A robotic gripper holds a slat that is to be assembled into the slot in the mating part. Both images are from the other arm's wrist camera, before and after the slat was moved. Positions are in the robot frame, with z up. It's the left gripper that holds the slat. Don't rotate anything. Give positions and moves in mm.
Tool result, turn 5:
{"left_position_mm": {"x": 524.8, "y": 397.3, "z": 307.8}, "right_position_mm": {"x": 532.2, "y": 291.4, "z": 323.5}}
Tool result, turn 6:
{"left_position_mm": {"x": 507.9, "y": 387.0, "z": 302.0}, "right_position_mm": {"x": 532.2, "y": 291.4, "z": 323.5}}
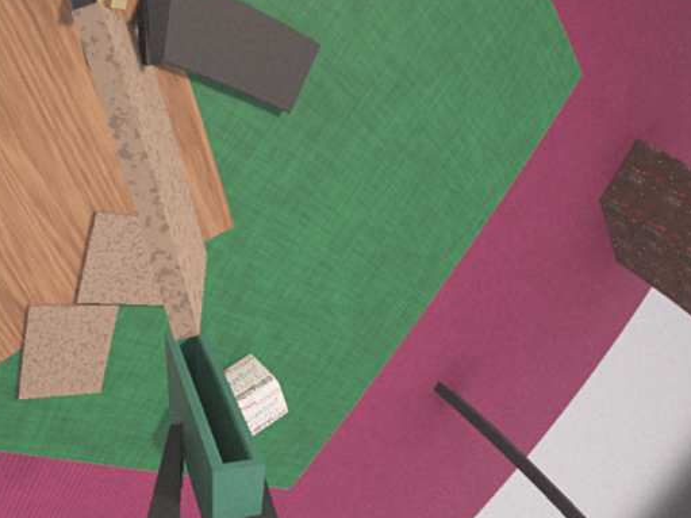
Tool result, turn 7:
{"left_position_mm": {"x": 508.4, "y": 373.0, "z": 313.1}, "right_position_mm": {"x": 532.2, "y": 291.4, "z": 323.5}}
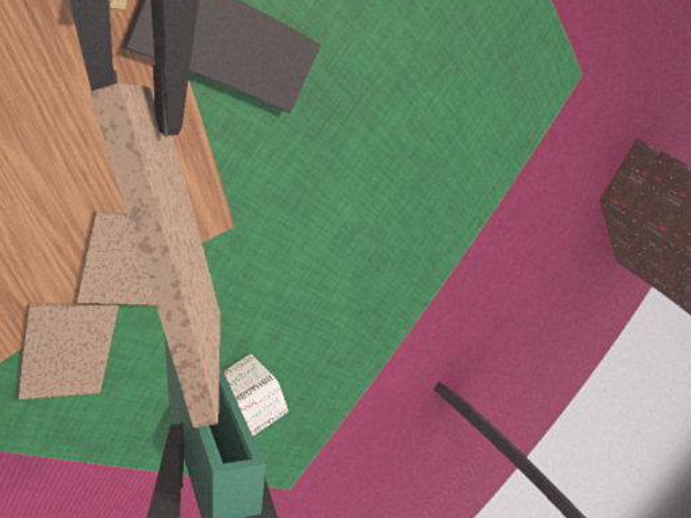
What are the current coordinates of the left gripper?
{"x": 508.4, "y": 373.0, "z": 313.1}

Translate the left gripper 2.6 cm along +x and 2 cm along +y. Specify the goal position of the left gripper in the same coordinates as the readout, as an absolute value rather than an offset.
{"x": 534.4, "y": 393.0, "z": 313.1}
